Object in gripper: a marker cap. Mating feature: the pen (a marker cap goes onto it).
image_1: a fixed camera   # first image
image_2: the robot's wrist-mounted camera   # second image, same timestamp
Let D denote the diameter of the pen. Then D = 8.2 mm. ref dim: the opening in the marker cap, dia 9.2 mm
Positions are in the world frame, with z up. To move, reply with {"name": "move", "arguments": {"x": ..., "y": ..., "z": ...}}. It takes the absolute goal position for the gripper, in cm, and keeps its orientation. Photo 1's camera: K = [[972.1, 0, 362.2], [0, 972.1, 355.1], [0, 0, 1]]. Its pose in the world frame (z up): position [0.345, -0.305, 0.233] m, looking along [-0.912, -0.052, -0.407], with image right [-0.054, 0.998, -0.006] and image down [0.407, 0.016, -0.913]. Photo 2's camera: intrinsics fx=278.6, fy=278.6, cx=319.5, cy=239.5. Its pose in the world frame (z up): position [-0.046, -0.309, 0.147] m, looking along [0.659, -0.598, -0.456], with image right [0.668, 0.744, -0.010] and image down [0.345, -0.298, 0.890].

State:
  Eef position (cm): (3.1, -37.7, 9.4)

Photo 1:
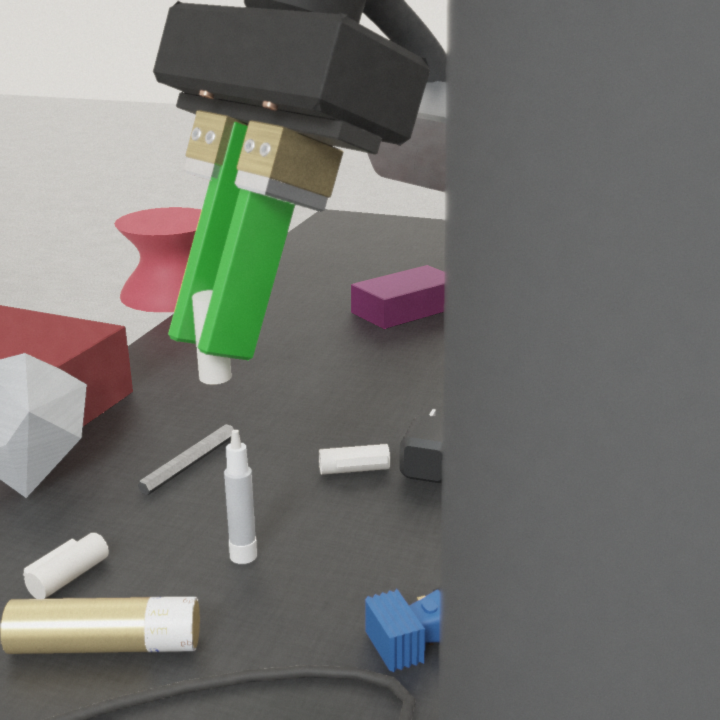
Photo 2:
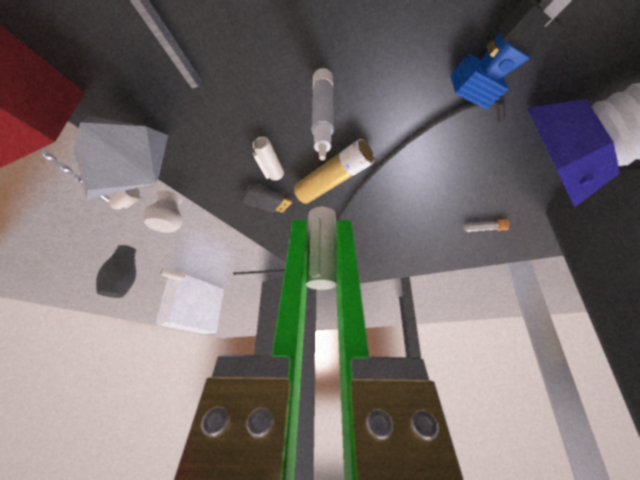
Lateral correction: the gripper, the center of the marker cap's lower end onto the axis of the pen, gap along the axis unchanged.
{"name": "move", "arguments": {"x": 2.6, "y": -37.2, "z": 9.4}}
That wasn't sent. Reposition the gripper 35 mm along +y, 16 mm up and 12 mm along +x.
{"name": "move", "arguments": {"x": 4.3, "y": -34.2, "z": 11.0}}
